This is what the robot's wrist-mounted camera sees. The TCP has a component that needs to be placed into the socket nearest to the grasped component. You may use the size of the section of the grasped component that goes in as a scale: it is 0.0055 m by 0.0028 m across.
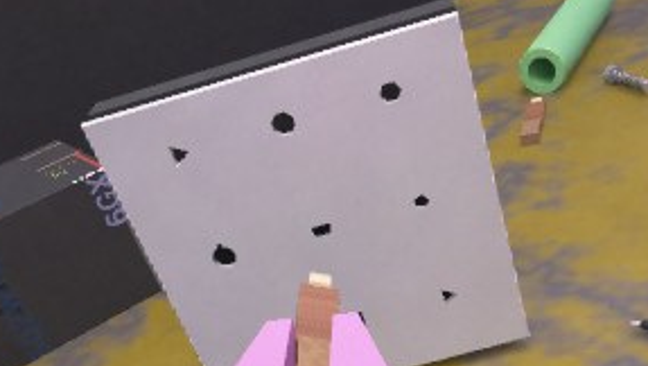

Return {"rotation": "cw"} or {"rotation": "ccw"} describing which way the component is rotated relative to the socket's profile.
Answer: {"rotation": "cw"}
